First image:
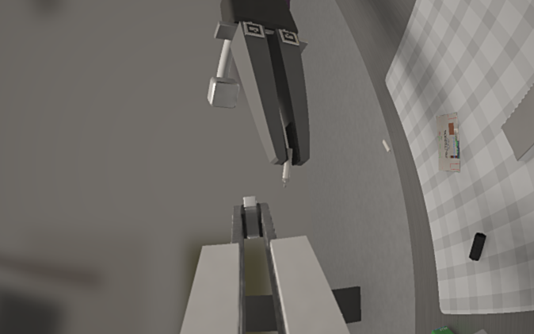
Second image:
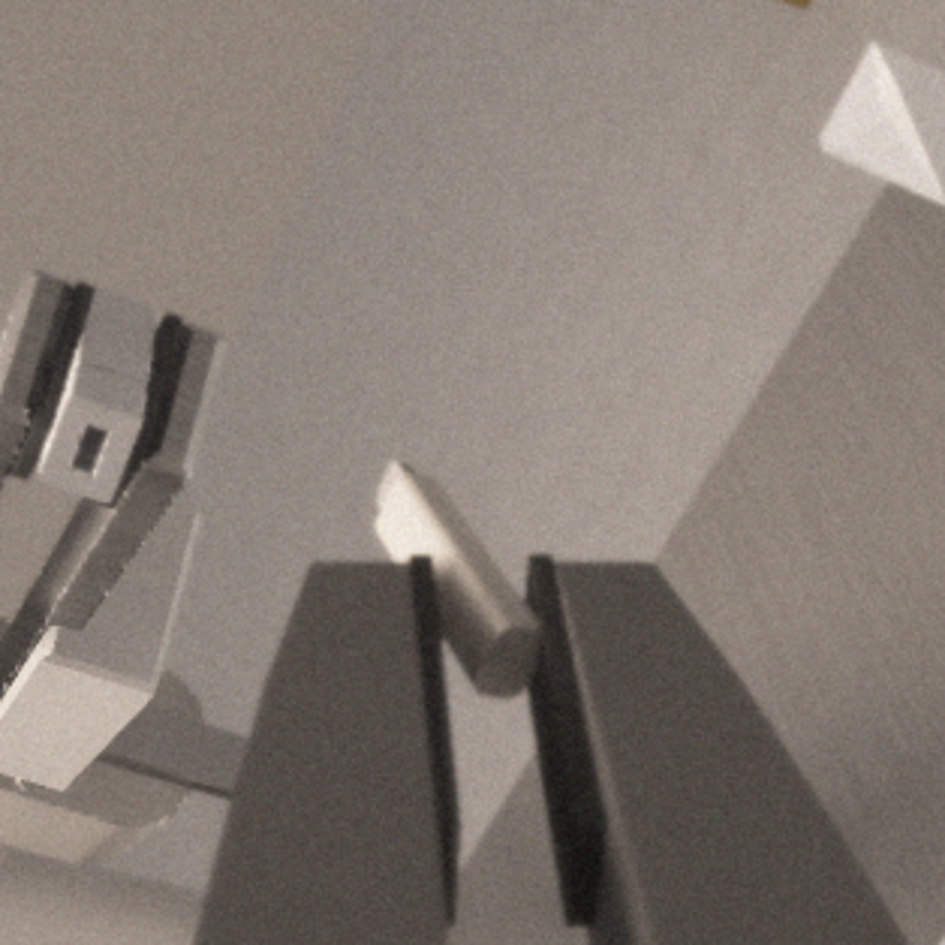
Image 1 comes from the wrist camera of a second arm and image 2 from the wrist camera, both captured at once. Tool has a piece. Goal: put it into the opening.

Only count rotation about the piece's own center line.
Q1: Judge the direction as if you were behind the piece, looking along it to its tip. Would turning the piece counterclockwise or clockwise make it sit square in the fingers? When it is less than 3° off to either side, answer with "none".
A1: counterclockwise
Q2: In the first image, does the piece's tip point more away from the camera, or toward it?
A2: toward
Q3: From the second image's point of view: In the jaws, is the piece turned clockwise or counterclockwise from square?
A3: clockwise
